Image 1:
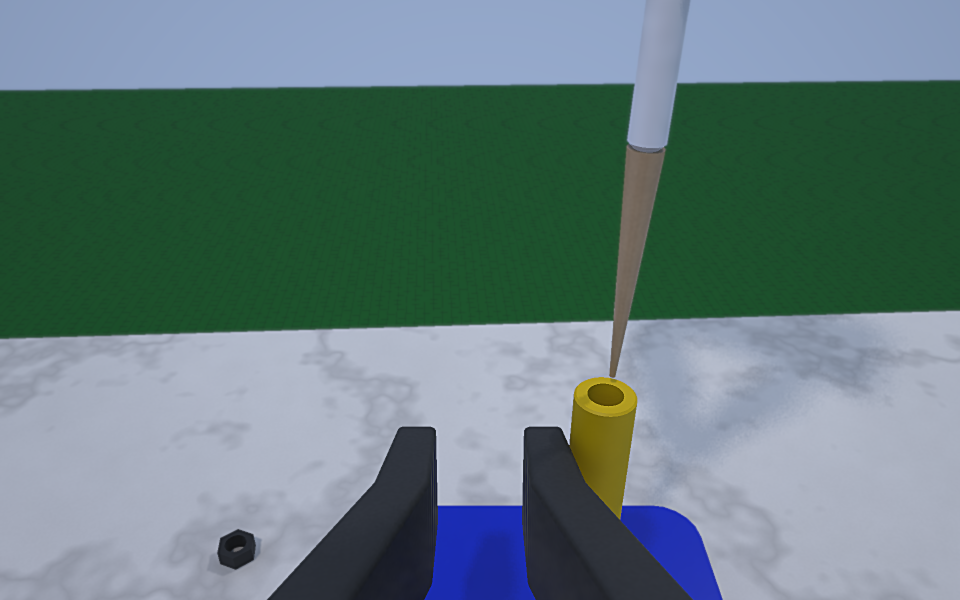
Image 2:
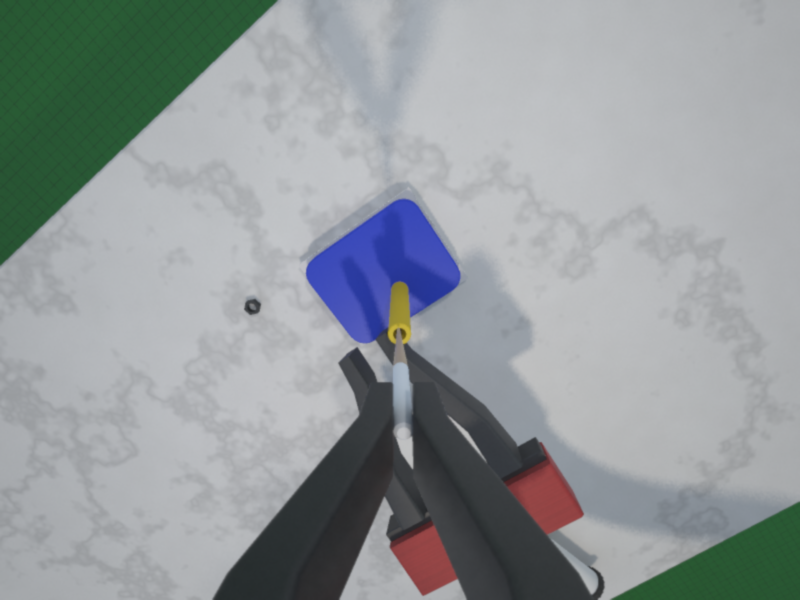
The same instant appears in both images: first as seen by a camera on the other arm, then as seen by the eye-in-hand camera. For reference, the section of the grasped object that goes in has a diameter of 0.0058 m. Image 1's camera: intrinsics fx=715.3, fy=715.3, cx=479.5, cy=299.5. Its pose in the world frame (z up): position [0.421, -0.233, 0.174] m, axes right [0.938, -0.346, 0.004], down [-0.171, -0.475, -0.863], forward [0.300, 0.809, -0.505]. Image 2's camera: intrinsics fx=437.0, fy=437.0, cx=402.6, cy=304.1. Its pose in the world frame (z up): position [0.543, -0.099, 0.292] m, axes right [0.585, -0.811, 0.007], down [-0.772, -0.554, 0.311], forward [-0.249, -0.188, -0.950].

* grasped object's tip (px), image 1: [612, 375]
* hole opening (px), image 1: [605, 394]
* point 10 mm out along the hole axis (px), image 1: [611, 348]
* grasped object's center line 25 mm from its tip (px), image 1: [630, 252]
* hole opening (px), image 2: [399, 334]
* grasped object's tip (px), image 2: [398, 328]
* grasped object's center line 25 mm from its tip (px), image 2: [399, 349]
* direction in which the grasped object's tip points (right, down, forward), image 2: [-0.03, -0.30, 0.95]
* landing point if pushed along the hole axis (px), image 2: [398, 327]
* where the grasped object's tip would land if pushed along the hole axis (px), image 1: [611, 383]
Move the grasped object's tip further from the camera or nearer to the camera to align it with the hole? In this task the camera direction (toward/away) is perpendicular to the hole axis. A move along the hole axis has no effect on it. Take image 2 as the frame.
further
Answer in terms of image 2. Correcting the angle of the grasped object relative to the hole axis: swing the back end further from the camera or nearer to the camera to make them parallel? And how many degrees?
0°
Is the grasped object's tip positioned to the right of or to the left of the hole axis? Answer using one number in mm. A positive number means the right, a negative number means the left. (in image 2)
-0.6
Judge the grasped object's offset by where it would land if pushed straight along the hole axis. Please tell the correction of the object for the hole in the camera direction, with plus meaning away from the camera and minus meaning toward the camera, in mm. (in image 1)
-3.5 mm
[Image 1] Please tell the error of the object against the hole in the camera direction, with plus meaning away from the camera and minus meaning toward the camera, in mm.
+3.5 mm
